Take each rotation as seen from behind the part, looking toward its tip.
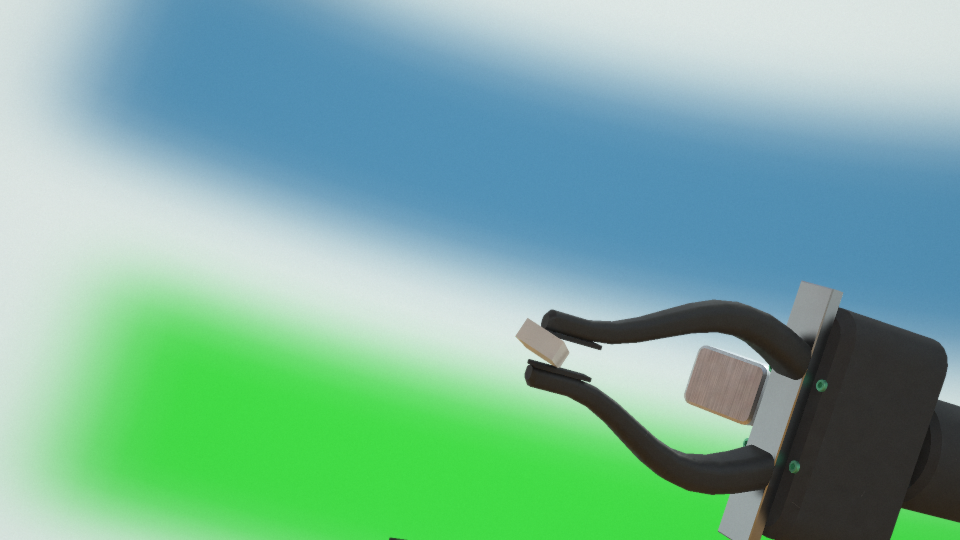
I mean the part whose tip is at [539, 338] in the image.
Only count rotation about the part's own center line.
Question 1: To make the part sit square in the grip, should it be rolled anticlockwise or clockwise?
Clockwise
